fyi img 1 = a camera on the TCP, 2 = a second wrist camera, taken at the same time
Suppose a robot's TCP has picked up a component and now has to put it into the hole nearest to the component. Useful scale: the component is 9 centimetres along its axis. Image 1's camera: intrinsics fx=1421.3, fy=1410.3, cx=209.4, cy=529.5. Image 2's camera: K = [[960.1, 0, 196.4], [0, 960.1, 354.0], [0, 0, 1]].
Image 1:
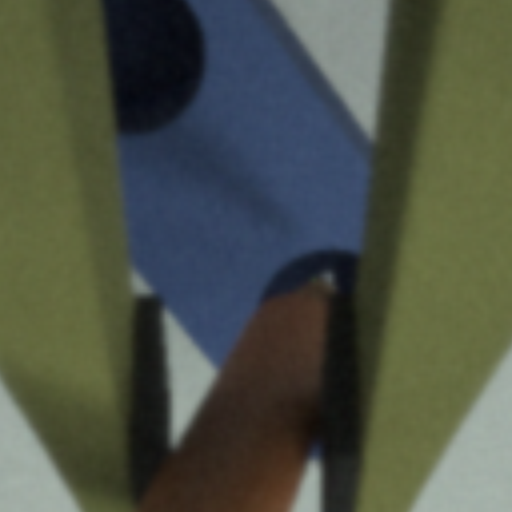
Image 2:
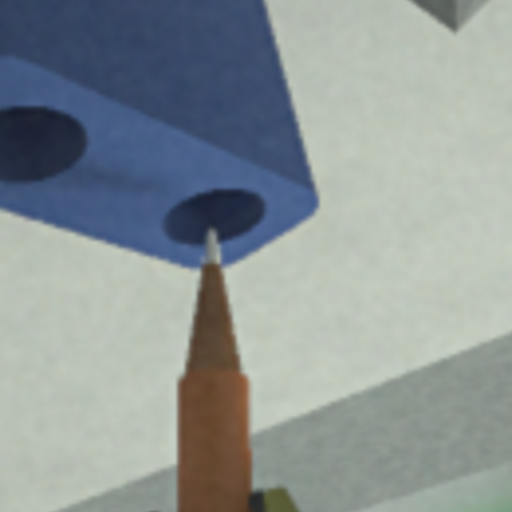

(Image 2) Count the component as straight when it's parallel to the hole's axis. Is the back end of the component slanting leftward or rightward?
It slants leftward.
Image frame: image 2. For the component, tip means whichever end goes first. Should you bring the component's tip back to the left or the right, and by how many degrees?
The left, 10°
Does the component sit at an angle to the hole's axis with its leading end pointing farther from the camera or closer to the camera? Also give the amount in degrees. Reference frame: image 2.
Closer, 1°
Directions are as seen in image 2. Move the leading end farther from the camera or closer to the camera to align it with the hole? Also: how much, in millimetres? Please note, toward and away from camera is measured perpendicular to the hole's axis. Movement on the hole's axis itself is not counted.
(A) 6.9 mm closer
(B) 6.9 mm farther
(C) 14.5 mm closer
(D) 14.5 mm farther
B
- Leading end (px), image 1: (326, 276)
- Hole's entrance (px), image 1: (329, 321)
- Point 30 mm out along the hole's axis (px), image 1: (346, 414)
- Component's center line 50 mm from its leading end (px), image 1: (244, 453)
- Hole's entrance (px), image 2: (214, 218)
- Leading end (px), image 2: (211, 231)
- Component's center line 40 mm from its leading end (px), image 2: (215, 495)
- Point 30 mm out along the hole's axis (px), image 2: (253, 393)
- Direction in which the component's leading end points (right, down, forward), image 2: [-0.01, -0.94, 0.35]
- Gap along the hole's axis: 6.0 mm
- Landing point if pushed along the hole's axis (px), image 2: (204, 197)
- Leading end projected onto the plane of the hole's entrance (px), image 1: (324, 262)
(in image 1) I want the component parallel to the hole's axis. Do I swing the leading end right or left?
Left
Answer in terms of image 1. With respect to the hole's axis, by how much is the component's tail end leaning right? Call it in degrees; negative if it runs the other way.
-10
